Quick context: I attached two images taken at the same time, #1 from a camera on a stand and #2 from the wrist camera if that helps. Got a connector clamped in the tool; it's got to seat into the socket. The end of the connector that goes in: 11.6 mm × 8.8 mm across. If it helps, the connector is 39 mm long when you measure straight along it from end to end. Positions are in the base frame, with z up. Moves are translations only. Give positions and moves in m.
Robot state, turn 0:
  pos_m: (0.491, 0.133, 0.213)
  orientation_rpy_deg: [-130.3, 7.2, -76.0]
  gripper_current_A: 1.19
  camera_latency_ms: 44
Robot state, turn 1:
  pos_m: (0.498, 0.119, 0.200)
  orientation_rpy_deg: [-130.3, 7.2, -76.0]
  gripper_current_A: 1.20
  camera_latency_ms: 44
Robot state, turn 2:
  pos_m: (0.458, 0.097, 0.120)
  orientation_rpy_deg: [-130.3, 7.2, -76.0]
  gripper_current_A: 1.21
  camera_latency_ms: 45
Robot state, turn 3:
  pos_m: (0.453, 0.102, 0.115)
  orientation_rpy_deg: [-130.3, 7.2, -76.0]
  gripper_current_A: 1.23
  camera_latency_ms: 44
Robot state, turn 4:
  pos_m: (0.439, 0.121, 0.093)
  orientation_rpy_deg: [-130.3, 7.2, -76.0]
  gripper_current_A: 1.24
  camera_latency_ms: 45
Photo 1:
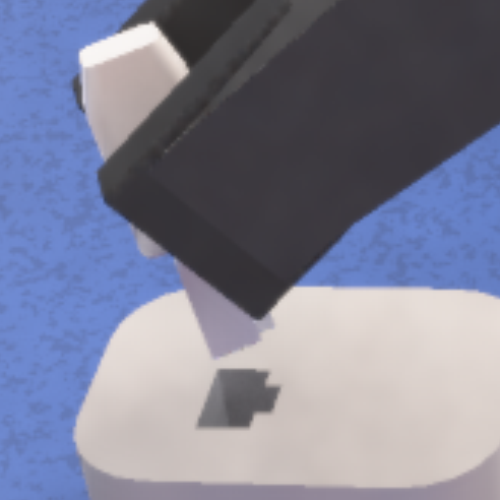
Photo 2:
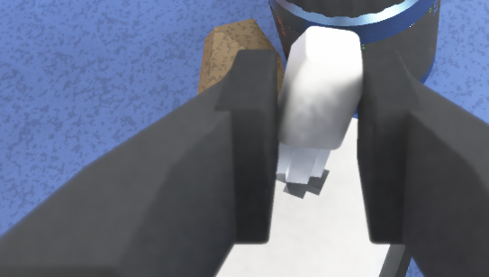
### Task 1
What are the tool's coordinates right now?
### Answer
(0.439, 0.121, 0.093)

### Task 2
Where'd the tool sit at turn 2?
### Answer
(0.458, 0.097, 0.120)

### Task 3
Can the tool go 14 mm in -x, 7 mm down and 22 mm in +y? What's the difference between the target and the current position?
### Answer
(-0.014, 0.022, -0.007)
